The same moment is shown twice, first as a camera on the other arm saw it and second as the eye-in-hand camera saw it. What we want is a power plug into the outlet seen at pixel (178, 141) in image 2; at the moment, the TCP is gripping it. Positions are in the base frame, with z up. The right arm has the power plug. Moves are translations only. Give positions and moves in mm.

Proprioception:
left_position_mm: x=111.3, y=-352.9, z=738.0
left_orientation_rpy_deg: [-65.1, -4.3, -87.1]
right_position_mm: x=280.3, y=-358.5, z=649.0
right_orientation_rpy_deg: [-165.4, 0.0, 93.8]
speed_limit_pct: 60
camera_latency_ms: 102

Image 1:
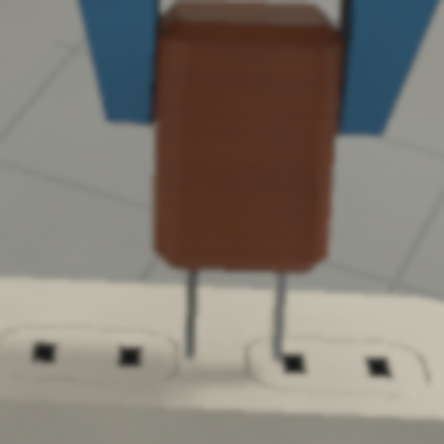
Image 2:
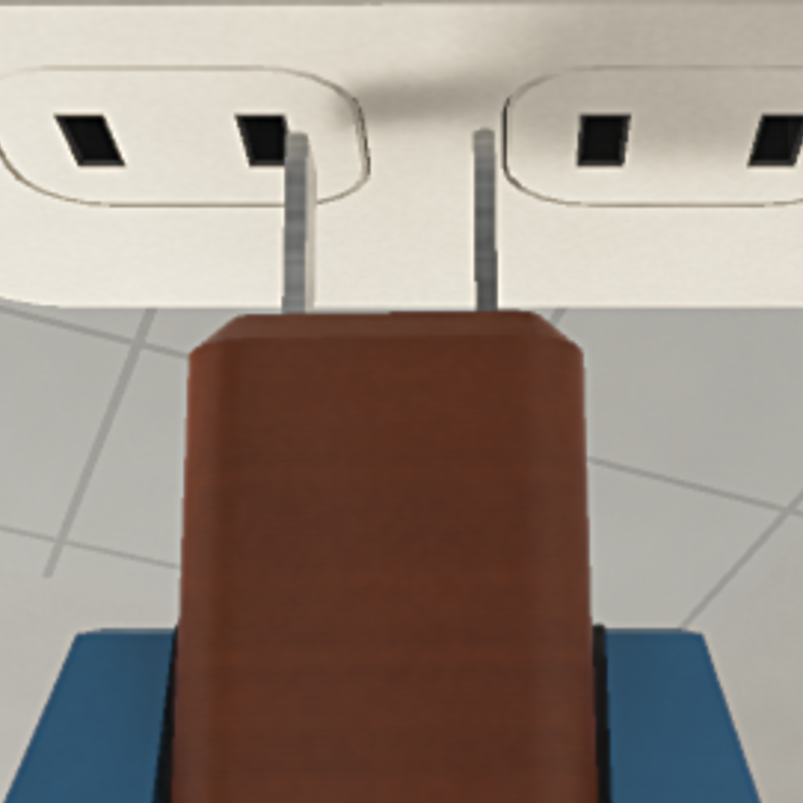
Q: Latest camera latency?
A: 102 ms
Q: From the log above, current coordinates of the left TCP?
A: x=111.3, y=-352.9, z=738.0
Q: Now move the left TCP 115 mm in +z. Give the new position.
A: x=111.3, y=-352.9, z=853.0
